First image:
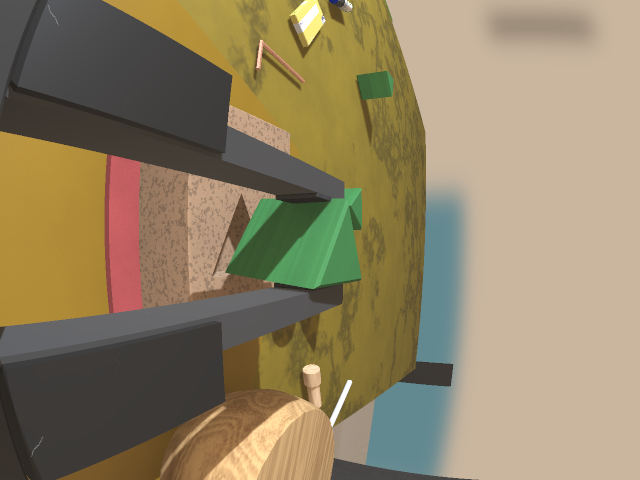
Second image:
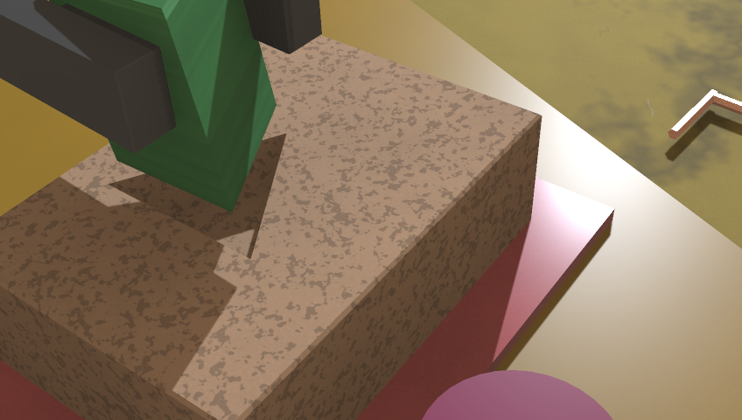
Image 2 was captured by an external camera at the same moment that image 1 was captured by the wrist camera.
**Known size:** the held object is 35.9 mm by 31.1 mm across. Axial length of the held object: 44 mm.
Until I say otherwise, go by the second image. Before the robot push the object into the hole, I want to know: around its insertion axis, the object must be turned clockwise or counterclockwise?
Counterclockwise
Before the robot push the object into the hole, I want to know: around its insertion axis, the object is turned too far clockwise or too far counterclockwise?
Too far clockwise
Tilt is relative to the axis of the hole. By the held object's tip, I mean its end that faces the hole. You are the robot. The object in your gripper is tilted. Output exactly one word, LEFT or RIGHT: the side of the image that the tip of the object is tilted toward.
RIGHT
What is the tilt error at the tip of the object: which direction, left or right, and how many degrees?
Right, 7°
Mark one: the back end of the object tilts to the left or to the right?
left
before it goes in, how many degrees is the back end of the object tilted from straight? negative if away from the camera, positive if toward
-4°
